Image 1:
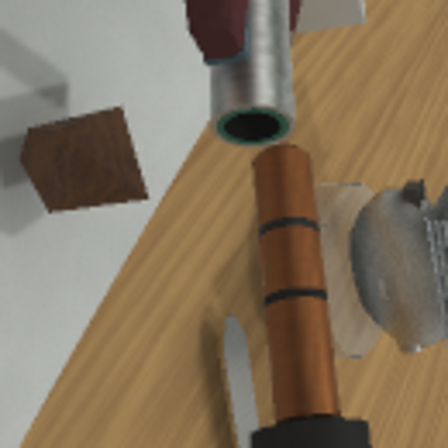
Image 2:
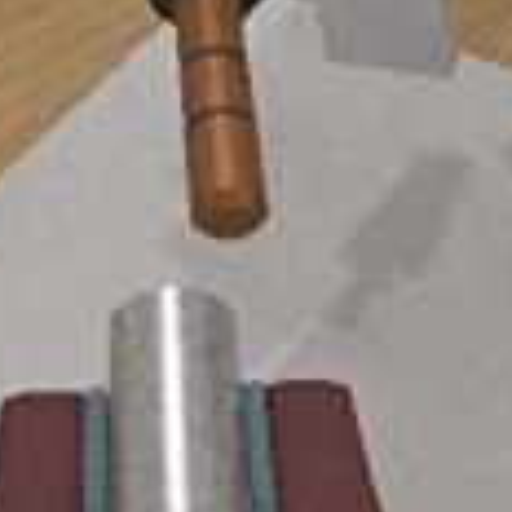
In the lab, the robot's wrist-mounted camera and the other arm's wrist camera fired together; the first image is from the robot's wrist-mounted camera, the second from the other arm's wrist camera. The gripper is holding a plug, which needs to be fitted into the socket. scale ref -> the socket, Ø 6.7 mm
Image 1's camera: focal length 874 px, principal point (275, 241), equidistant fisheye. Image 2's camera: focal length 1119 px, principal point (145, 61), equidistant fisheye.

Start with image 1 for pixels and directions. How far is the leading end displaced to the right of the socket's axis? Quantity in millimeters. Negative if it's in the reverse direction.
3.0
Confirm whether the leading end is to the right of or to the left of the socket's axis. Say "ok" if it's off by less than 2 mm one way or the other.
Right
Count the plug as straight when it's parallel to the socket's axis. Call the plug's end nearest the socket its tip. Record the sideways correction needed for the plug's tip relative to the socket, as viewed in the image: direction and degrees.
Right, 3°
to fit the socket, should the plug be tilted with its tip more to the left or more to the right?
right
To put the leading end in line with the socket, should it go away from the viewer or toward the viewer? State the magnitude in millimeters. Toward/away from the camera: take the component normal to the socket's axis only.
5.7 mm away
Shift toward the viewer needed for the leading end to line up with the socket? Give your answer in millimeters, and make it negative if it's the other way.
-5.7
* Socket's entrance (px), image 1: (252, 126)
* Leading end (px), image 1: (280, 153)
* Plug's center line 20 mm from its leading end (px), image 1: (299, 331)
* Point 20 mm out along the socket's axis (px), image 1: (257, 287)
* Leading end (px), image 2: (230, 223)
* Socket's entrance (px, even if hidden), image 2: (172, 328)
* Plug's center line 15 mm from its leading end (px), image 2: (216, 92)
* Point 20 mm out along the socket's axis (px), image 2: (164, 150)
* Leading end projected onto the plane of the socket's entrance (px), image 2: (236, 291)
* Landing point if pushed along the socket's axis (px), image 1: (278, 99)
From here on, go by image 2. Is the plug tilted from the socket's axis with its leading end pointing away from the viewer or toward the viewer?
Away
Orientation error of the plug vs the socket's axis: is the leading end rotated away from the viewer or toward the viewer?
Away
